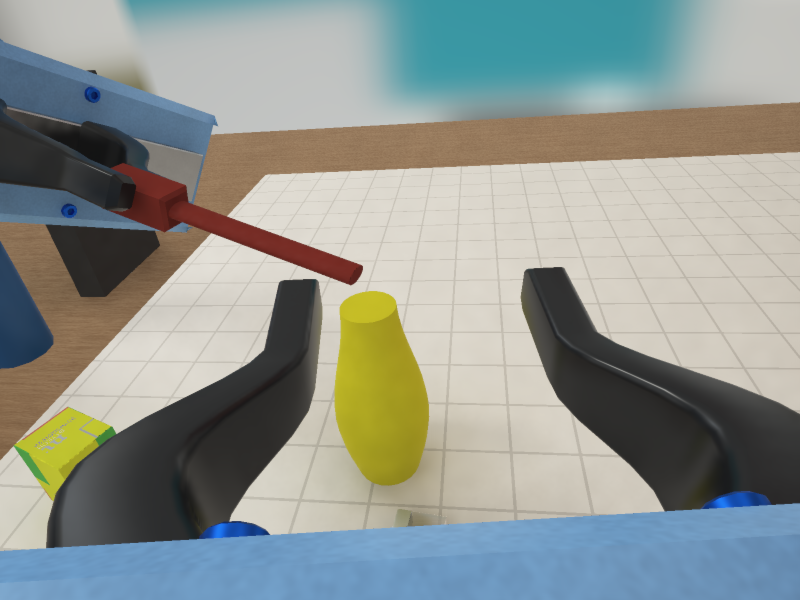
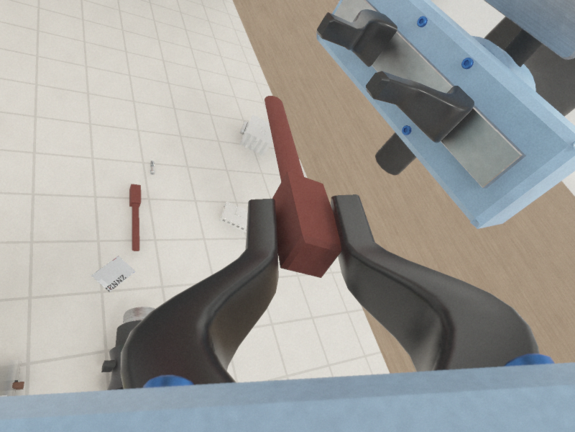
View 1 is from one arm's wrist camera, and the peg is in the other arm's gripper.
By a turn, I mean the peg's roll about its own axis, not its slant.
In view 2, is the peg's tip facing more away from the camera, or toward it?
Away

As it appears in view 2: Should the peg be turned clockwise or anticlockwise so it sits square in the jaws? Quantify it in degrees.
Anticlockwise, 28 deg
